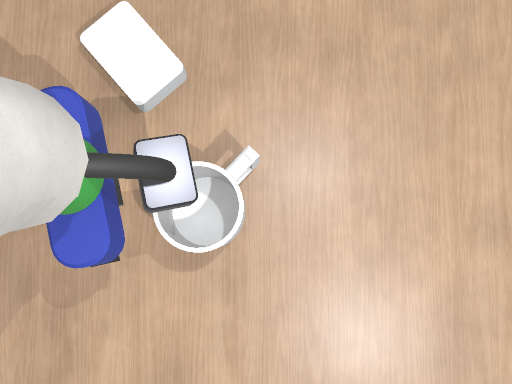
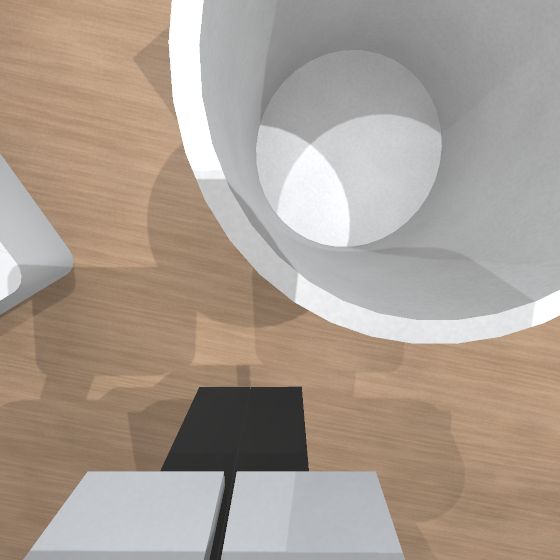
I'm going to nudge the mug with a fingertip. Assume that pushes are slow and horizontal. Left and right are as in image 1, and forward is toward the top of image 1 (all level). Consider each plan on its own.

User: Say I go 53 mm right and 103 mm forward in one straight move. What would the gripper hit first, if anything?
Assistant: Nothing

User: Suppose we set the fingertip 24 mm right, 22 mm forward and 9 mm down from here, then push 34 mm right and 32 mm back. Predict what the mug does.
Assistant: It slides, and turns counterclockwise by about 40° (seen from above).
